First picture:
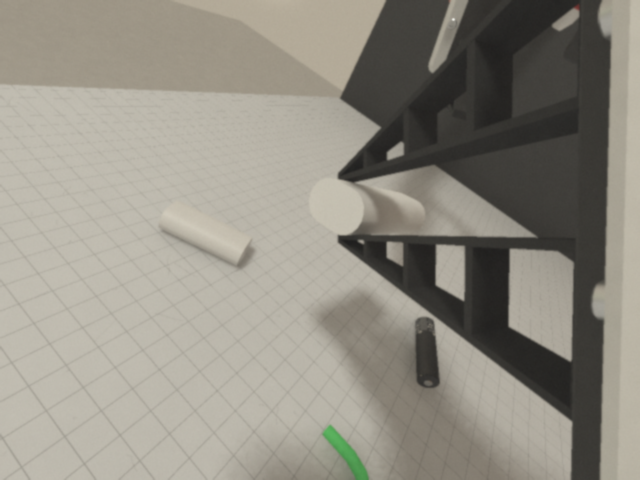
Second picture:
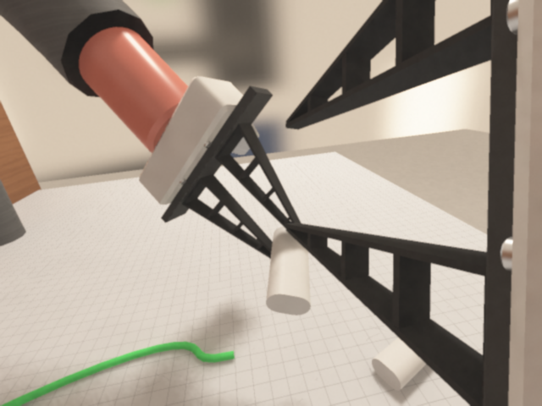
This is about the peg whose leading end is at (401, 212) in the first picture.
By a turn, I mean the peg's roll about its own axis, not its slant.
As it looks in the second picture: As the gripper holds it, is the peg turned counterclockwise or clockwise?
counterclockwise

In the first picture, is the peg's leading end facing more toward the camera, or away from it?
away

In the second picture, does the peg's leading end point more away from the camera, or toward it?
toward

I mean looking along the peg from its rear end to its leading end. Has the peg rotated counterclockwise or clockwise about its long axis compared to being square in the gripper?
clockwise
